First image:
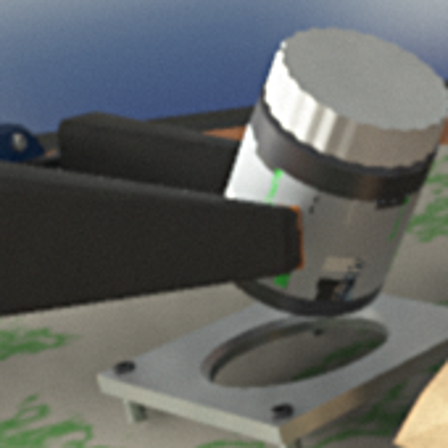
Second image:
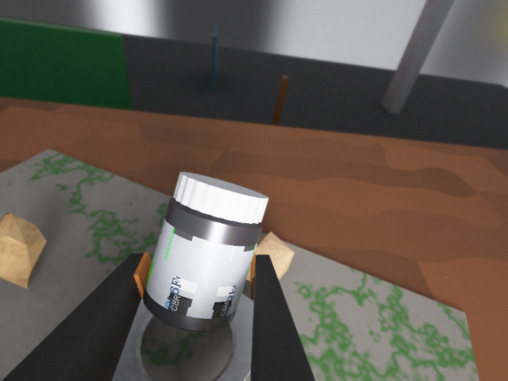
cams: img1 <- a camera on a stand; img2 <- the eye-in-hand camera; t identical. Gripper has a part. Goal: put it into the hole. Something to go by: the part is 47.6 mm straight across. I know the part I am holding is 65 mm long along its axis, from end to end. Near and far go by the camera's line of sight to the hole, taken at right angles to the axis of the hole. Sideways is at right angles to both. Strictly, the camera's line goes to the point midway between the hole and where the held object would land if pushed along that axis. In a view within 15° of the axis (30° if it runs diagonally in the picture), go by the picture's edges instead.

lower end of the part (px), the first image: (297, 265)
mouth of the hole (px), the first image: (298, 346)
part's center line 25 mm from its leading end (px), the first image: (322, 196)
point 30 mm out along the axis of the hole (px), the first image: (273, 248)
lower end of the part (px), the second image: (189, 305)
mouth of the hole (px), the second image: (188, 337)
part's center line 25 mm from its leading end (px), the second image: (202, 260)
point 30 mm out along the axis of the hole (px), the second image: (187, 309)
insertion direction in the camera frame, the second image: [-0.14, 0.76, 0.63]
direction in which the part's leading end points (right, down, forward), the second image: [-0.29, 0.95, 0.08]
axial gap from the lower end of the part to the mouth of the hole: 24.2 mm
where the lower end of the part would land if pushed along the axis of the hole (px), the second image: (189, 327)
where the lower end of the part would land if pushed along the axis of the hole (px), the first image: (316, 344)
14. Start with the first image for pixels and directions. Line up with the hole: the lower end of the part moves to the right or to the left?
left
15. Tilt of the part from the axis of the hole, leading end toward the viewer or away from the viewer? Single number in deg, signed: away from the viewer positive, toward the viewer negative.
24
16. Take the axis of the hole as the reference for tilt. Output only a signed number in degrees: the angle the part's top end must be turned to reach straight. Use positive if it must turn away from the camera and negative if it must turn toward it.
24
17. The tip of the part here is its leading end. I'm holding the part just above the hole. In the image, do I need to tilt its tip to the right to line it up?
Yes
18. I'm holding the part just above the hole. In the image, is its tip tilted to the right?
No
